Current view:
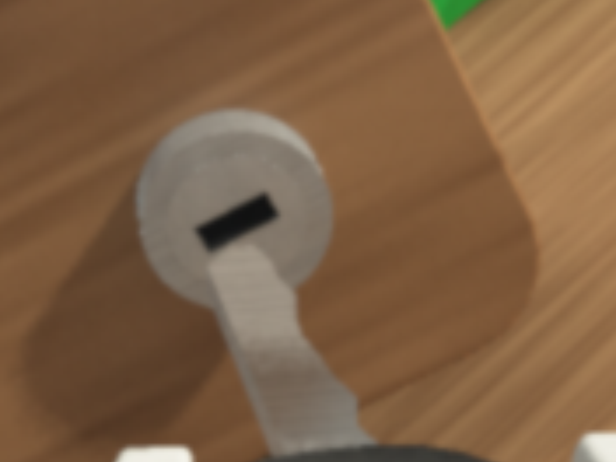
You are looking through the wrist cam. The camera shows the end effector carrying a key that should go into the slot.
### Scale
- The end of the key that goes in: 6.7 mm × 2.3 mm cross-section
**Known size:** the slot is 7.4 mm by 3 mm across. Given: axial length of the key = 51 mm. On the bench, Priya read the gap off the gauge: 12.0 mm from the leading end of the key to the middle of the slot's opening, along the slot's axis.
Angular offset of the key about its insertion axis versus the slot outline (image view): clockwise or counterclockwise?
clockwise
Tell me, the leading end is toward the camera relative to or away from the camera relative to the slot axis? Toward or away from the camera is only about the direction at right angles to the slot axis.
Toward
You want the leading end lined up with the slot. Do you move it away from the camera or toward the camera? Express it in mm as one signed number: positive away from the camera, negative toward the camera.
2.2
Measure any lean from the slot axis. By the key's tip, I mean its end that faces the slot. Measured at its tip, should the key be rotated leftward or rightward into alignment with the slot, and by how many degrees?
Rightward, 5°
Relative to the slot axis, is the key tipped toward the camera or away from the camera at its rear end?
Away
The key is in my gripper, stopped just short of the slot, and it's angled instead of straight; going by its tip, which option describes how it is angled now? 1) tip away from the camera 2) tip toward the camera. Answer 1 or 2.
2
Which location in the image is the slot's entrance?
(237, 222)
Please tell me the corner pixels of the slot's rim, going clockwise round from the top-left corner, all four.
(193, 228), (266, 190), (280, 216), (208, 254)
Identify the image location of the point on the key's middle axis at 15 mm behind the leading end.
(283, 350)
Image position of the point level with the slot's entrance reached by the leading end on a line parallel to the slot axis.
(225, 202)
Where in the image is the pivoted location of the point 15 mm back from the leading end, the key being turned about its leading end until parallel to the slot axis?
(264, 346)
